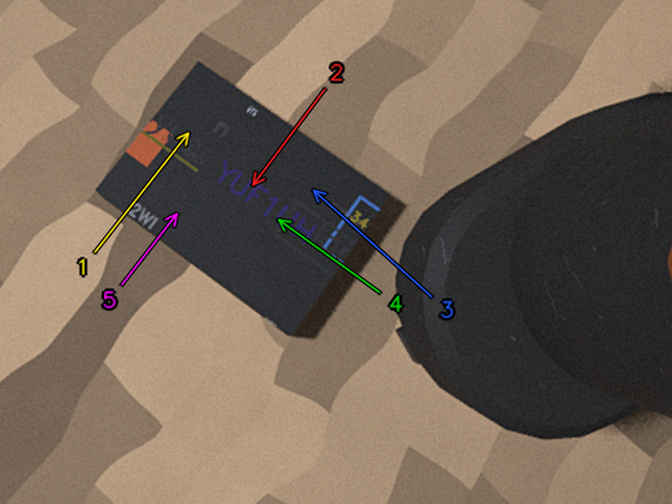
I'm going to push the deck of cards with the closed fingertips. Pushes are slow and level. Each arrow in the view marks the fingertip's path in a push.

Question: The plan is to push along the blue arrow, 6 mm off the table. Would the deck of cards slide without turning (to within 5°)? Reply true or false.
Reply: false
